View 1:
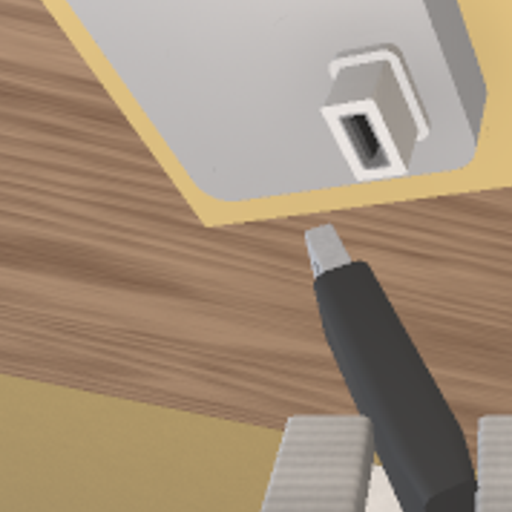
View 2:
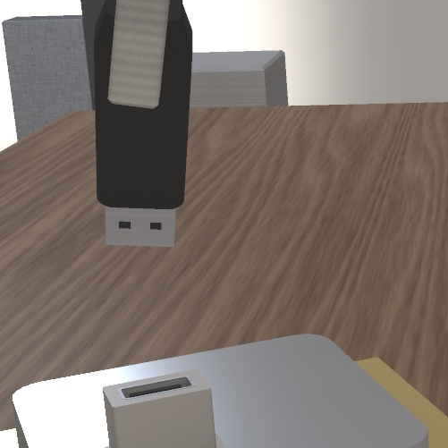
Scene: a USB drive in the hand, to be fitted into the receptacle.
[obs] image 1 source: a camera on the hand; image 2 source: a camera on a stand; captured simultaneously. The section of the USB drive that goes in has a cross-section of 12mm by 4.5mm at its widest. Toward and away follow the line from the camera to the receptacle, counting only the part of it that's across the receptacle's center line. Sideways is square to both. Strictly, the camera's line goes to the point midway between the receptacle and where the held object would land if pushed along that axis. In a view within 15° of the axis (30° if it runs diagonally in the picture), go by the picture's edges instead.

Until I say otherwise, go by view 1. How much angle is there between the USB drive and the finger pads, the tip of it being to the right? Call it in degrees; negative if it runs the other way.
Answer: -27
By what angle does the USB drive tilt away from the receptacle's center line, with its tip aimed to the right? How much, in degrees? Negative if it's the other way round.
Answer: -27
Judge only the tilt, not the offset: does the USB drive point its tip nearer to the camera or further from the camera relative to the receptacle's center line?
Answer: further
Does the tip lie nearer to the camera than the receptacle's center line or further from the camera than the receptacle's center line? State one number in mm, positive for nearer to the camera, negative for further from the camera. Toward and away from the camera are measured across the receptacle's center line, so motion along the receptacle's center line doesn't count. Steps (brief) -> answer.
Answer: View 1: tip at (323, 255), receptacle at (365, 141)
View 2: tip at (140, 237), receptacle at (156, 387)
Let g be the gap along the axis, d the offset away from view 1's camera, and s the offset to the right in view 1
s ≈ 0.0 mm
In view 1 it looks 19.6 mm out along the axis: 0.67 g + 0.74 d = 19.6
In view 2 it looks -0.1 mm across the axis (right is positive): -0.89 d - 0.45 s = -0.1
Solving: g = 29.1 mm, d = 0.1 mm
Final answer: -0.1
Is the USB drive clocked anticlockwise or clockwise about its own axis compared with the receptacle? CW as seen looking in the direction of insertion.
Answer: clockwise
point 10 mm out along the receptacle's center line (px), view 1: (352, 176)
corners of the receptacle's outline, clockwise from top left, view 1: (340, 117), (364, 113), (388, 164), (365, 168)
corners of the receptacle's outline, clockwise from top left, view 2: (120, 389), (186, 376), (192, 385), (125, 398)
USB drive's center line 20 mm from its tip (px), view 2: (141, 158)
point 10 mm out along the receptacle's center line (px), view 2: (151, 337)
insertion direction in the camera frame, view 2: [0.03, 0.95, 0.30]
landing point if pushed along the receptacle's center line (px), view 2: (156, 387)
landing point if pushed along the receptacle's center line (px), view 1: (365, 142)
